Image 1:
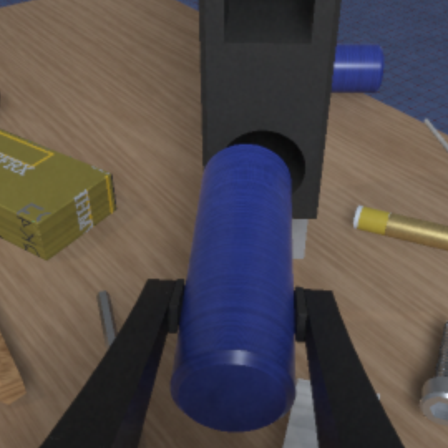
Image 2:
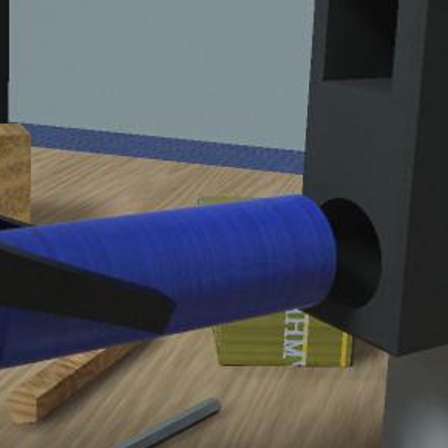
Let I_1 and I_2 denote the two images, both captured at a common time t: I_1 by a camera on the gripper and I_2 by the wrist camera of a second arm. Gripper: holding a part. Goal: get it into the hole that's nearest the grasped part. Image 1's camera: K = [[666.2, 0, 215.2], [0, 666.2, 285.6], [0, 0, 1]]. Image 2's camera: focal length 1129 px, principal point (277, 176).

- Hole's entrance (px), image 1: (262, 169)
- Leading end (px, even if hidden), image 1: (246, 180)
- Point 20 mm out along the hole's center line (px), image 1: (260, 205)
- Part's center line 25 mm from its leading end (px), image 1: (243, 229)
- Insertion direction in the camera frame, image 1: [0.07, -0.67, 0.74]
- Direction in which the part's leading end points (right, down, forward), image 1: [0.07, -0.67, 0.74]
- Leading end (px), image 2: (305, 249)
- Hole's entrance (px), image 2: (343, 254)
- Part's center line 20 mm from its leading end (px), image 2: (238, 260)
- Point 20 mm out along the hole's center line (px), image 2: (277, 265)
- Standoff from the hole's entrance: 7.9 mm
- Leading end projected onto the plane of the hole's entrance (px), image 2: (331, 245)
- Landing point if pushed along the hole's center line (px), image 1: (247, 166)

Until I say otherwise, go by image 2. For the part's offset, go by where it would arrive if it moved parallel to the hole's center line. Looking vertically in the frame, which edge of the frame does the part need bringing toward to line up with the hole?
The bottom edge

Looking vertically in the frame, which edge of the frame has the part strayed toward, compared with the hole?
The top edge

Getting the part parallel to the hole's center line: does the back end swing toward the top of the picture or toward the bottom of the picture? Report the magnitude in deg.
0.0°

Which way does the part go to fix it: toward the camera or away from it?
Toward the camera, 4.0 mm.

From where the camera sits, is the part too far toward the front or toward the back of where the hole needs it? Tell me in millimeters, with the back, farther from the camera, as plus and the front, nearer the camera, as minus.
+4.0 mm

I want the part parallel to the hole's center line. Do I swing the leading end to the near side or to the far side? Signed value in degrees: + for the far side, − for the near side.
0.0
